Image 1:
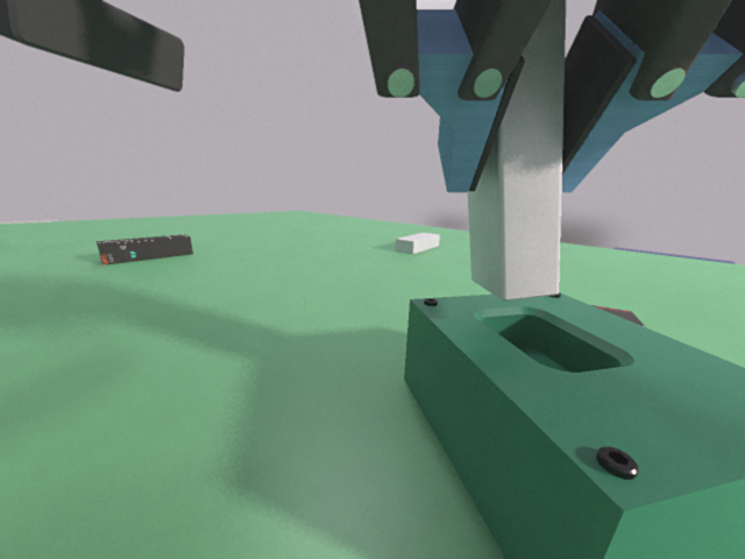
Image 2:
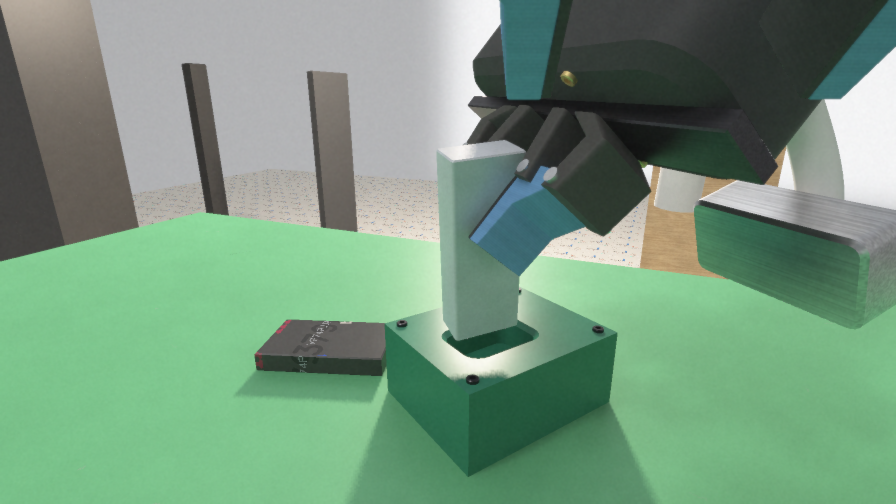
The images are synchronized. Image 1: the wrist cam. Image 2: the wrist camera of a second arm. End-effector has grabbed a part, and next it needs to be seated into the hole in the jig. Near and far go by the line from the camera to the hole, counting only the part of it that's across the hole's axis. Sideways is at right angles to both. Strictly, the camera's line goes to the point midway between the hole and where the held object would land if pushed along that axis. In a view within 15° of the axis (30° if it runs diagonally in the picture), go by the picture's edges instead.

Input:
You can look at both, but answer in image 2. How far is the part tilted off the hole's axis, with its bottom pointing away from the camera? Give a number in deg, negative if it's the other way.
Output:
10
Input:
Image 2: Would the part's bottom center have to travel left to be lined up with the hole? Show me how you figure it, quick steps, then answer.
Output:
Bottom at (479, 322), hole at (490, 334)
Gap along the axis ≈ 10.5 mm
Pushed straight in, it lands at (479, 347)
Its miss has a component of 10.9 px left
Scale that way ≈ 2.54 px/mm
Offset = 10.9 / 2.54 = 4.3 mm
Final answer: no
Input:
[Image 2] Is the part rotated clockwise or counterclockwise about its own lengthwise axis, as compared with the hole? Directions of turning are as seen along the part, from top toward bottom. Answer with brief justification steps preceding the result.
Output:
Across its bottom, its midline runs from (450, 330) to (508, 315)
Matched to the hole, that would run from (453, 334) to (504, 311)
So it's rolled about 13° clockwise
Final answer: clockwise
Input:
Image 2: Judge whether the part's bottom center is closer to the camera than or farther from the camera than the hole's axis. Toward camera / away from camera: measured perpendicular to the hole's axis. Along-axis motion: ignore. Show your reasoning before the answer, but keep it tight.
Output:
Image 2: bottom at (479, 322), hole at (490, 334)
Image 1: bottom at (509, 286), hole at (542, 332)
Let g be the gap along the axis, d the offset away from image 2's camera, and s the offset to the right in image 2
s ≈ -4.3 mm
In image 2 it looks 4.3 mm out along the axis: 0.88 g + 0.47 d + 0.01 s = 4.3
In image 1 it looks -10.8 mm across the axis (right is positive): 0.99 d + 0.13 s = -10.8
Solving: g = 10.5 mm, d = -10.3 mm
Final answer: closer
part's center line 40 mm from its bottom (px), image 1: (507, 139)
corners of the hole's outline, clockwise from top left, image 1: (474, 312), (534, 307), (634, 359), (555, 369)
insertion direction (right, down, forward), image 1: [-0.02, 0.95, 0.32]
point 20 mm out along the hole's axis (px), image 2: (491, 289)
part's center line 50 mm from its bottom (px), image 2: (480, 198)
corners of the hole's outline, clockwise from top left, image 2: (441, 334), (503, 314), (539, 334), (474, 358)
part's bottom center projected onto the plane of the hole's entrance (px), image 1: (503, 319)
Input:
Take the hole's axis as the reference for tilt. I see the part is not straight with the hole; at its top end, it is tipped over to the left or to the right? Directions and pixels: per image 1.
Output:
It is tipped to the left.
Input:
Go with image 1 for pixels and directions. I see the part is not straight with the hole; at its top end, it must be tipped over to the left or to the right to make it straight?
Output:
It must be tipped to the right.
